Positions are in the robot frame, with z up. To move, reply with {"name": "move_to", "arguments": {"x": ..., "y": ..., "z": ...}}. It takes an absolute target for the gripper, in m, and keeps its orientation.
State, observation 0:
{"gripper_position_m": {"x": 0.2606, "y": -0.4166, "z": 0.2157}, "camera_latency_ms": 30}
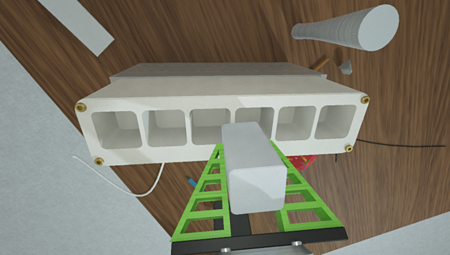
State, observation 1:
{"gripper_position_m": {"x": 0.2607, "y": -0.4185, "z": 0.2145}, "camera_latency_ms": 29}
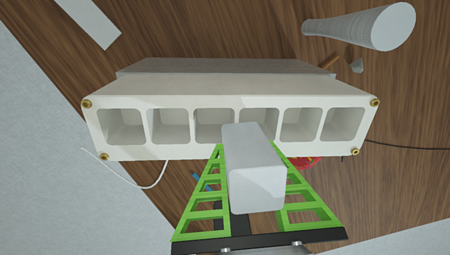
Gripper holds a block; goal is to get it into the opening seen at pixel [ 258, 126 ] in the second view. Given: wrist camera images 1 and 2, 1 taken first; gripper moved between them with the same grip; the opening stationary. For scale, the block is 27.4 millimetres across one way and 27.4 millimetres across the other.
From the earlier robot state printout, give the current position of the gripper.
{"x": 0.2607, "y": -0.4185, "z": 0.2145}
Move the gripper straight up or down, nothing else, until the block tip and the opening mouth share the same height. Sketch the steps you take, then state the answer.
Now at {"x": 0.2607, "y": -0.4185, "z": 0.2145}
Move by {"x": 0.0000, "y": 0.0000, "z": -0.0016}
x: 0.2607 + 0.0000 = 0.2607
y: -0.4185 + 0.0000 = -0.4185
z: 0.2145 - 0.0016 = 0.2129
Answer: {"name": "move_to", "arguments": {"x": 0.2607, "y": -0.4185, "z": 0.2129}}
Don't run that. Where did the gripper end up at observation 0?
{"x": 0.2606, "y": -0.4166, "z": 0.2157}
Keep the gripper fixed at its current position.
{"name": "move_to", "arguments": {"x": 0.2607, "y": -0.4185, "z": 0.2145}}
